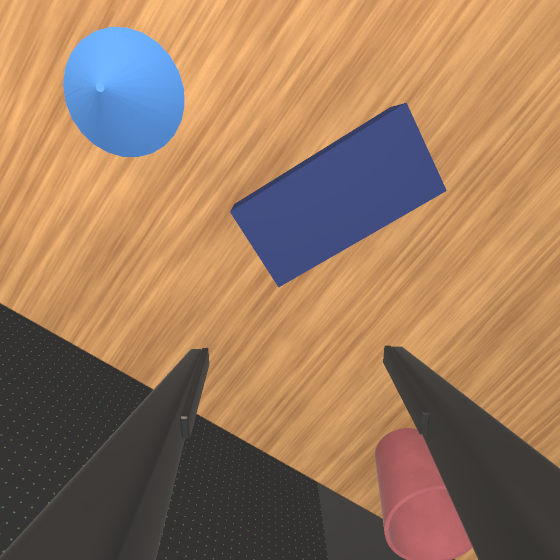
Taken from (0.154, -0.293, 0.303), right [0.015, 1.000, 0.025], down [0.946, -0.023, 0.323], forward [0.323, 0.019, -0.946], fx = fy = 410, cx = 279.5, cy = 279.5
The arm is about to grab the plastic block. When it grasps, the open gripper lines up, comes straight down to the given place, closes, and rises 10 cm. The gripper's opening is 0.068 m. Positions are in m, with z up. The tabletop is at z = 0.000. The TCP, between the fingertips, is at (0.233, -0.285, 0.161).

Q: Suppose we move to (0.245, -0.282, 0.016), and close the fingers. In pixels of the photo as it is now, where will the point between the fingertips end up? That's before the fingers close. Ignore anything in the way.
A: (287, 271)

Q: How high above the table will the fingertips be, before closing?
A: 0.016 m

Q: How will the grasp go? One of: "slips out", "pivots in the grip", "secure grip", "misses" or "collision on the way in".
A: slips out

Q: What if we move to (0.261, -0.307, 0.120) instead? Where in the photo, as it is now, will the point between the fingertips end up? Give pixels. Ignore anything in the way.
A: (247, 365)

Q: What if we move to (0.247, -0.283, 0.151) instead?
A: (298, 372)
